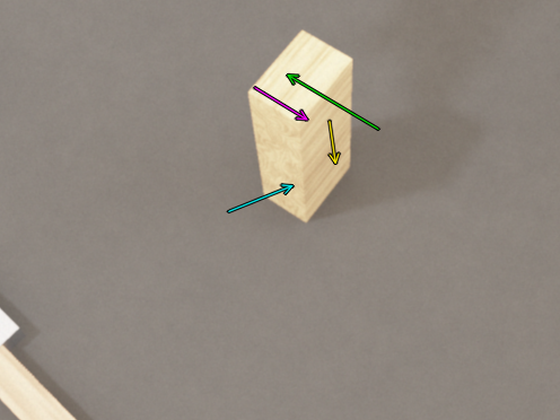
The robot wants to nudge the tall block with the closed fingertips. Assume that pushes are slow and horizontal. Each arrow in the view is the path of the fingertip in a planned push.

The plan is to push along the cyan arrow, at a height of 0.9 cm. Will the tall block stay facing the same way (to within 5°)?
Yes.
